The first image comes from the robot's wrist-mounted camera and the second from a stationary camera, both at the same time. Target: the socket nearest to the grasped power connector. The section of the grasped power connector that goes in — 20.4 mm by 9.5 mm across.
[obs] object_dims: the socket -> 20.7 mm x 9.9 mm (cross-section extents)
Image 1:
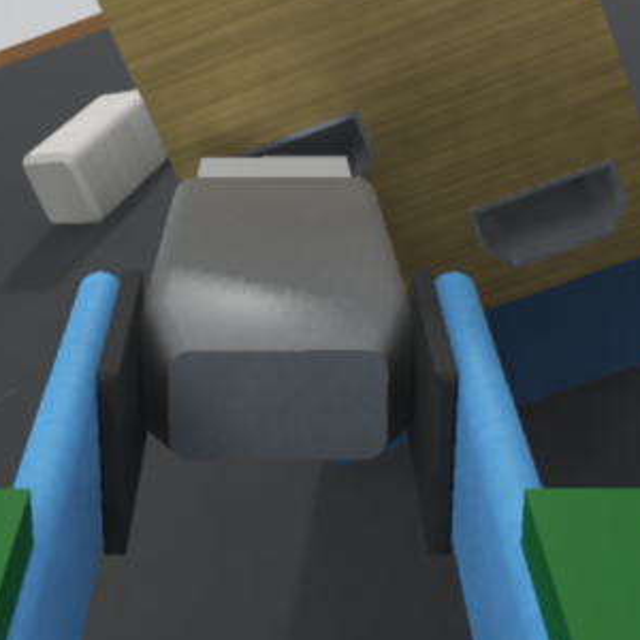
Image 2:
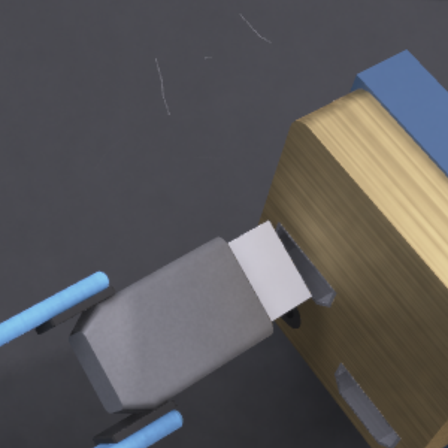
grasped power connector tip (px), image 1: [274, 189]
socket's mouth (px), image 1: [299, 171]
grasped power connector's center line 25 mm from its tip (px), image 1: [275, 261]
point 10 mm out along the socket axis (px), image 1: [300, 204]
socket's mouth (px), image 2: [302, 268]
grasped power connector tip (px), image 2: [281, 262]
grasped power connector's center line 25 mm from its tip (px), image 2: [202, 309]
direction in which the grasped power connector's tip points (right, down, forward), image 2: [0.79, -0.38, 0.48]
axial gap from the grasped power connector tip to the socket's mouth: 4 mm
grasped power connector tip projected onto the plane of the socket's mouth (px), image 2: [293, 255]
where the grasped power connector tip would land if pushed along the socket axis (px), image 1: [274, 177]
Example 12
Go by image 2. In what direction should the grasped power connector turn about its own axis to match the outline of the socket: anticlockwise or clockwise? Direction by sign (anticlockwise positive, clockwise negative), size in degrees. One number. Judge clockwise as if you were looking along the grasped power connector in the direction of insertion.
+22
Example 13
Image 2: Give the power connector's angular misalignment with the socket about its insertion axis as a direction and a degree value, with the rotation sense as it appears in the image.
clockwise 22 deg
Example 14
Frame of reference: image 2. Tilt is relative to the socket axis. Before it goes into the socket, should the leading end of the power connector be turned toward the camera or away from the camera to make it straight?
toward
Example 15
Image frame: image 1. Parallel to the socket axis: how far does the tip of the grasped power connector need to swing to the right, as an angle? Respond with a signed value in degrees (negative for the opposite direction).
+1
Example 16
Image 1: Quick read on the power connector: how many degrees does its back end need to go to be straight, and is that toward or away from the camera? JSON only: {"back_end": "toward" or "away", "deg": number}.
{"back_end": "away", "deg": 8}
